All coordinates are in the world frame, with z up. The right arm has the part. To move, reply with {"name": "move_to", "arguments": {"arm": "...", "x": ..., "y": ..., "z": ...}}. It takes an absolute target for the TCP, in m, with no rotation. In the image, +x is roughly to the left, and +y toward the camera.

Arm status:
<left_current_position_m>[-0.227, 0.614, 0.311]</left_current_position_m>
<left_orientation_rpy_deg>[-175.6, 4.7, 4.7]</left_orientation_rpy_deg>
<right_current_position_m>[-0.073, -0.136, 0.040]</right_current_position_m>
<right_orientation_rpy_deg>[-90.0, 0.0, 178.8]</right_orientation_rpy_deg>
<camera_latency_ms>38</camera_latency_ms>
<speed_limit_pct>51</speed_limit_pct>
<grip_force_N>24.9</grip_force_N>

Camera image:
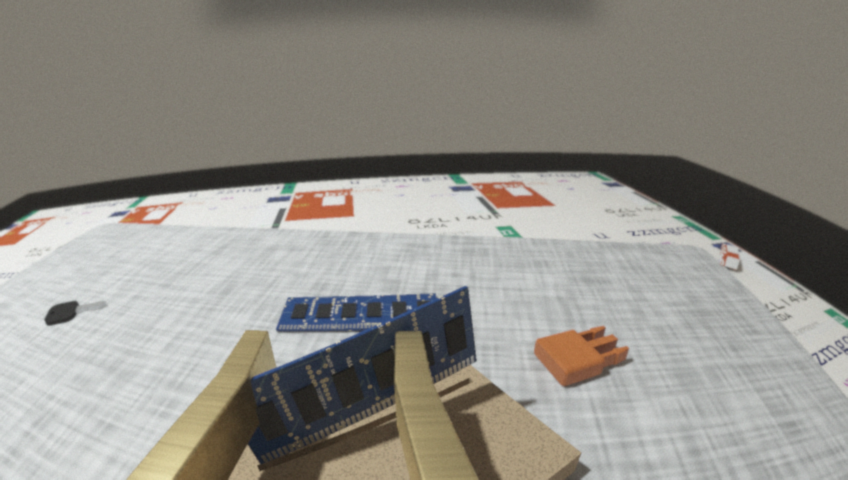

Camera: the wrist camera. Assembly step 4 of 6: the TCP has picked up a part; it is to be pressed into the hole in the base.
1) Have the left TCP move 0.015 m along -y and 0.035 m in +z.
{"name": "move_to", "arguments": {"arm": "left", "x": -0.227, "y": 0.599, "z": 0.346}}
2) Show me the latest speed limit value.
51%
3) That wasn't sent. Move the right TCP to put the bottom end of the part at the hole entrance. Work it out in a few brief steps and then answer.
Now at [-0.073, -0.136, 0.040]
Move by [0.000, -0.001, -0.007]
x: -0.073 + 0.000 = -0.073
y: -0.136 - 0.001 = -0.137
z: 0.040 - 0.007 = 0.033
=> {"name": "move_to", "arguments": {"arm": "right", "x": -0.073, "y": -0.137, "z": 0.033}}
